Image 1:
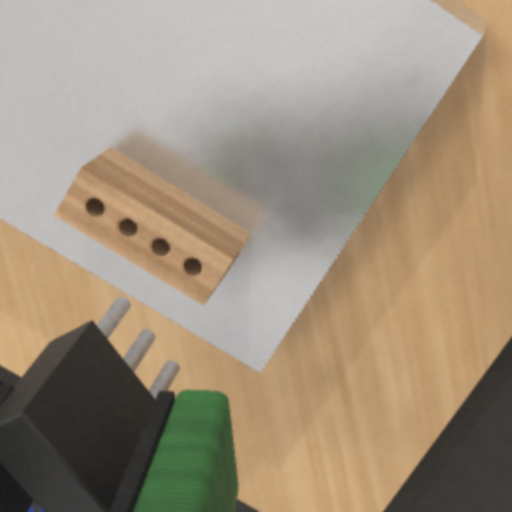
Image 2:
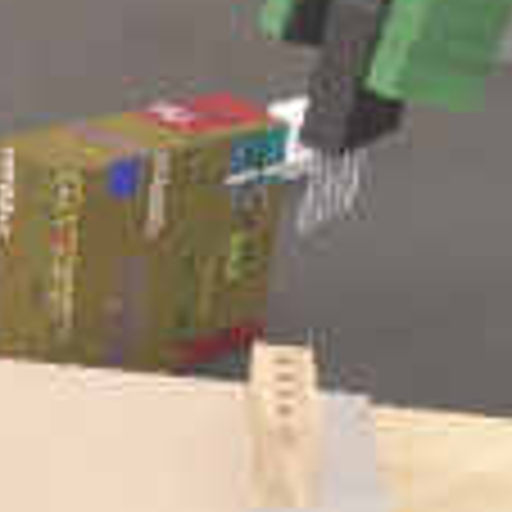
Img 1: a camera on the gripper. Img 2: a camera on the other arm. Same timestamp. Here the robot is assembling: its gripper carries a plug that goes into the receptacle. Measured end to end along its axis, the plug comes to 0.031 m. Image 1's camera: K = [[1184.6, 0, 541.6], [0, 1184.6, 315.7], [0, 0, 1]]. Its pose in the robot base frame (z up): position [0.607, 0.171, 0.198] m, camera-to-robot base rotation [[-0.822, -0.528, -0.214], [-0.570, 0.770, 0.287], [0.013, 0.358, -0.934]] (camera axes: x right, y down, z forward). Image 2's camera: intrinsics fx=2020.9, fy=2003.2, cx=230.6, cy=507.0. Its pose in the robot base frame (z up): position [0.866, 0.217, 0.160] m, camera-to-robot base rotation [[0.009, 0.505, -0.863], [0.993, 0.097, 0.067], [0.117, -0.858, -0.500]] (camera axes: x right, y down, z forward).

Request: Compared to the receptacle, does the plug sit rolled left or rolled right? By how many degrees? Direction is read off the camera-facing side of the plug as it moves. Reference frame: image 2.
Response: 27° left
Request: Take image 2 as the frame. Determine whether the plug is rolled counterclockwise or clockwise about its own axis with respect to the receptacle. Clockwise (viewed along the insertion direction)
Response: Clockwise
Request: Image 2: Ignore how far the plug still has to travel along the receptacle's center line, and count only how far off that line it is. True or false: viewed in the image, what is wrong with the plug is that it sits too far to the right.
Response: True
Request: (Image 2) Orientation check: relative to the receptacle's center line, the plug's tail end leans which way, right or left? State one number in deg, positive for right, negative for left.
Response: 7
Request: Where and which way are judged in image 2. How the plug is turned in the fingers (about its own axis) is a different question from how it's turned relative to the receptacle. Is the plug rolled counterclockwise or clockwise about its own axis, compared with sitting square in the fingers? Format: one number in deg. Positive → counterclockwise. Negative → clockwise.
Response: 31
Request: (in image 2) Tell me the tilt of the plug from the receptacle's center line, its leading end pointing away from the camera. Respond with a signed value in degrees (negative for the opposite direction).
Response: -3
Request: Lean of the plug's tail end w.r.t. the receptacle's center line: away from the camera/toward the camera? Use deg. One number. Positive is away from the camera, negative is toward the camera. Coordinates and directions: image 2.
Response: 3
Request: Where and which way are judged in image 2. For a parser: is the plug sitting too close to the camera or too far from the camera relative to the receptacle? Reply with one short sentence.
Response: It is too far from the camera.
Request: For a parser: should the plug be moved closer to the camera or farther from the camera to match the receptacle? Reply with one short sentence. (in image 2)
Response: It should be moved closer to the camera.
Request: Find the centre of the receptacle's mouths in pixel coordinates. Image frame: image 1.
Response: [143, 238]
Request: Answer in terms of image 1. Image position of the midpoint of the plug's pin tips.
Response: [159, 351]
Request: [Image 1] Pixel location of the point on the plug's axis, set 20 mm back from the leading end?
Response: [104, 440]
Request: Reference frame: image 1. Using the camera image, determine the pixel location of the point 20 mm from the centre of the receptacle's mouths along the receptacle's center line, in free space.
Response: [94, 286]
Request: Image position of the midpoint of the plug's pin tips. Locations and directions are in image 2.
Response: [325, 217]
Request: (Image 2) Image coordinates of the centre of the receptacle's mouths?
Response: [285, 384]
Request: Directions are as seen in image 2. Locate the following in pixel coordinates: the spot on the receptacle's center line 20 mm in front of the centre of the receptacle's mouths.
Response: [305, 248]
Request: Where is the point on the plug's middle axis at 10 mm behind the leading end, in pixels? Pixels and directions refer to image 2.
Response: [344, 148]
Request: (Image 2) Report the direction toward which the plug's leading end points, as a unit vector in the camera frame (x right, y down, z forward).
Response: [-0.23, 0.86, 0.46]
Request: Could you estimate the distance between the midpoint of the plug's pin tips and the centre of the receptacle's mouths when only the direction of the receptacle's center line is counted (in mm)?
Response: 20
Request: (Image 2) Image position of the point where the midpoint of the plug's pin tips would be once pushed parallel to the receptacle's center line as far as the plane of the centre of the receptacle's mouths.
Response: [305, 351]
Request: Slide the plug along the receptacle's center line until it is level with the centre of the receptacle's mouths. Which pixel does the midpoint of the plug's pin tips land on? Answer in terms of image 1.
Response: [201, 296]
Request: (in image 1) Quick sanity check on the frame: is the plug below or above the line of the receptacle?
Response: Below
